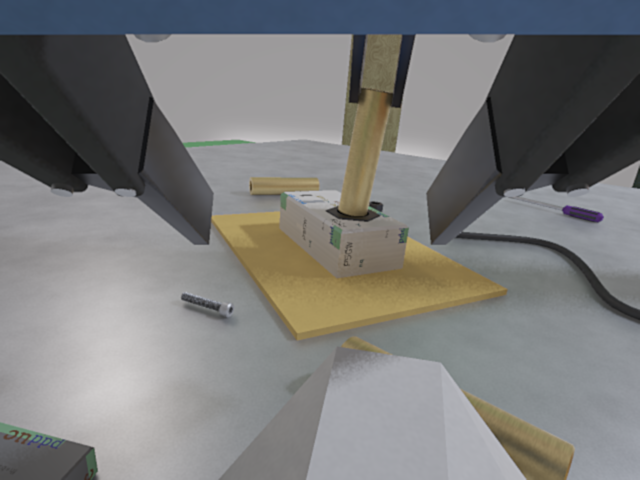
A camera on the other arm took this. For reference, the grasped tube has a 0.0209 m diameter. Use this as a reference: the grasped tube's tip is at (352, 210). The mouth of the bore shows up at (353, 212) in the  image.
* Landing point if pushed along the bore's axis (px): (352, 212)
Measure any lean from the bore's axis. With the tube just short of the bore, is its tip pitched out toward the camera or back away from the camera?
Back away from the camera
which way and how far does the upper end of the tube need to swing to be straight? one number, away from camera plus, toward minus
+3.3°
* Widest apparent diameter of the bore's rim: 33 px
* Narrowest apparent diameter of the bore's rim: 9 px
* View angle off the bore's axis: 74.6°
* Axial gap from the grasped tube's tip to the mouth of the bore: 1 mm
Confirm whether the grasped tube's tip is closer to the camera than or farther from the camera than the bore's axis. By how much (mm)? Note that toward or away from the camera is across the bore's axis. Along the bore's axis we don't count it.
Hard to tell from this view: probably between 4 mm closer and 8 mm farther. I'd look again from closer, or from another side.
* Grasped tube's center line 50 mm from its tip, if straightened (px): (360, 139)
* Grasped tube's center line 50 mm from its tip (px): (366, 140)
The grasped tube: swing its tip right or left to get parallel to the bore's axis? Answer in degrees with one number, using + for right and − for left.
5.2
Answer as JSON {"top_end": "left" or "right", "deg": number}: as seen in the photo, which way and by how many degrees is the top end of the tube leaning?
{"top_end": "right", "deg": 5.2}
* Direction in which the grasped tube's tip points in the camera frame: [-0.16, 0.90, 0.40]
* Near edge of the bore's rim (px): (352, 216)
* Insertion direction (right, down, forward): [-0.08, 0.94, 0.34]
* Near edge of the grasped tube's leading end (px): (351, 215)
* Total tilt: 6.1°
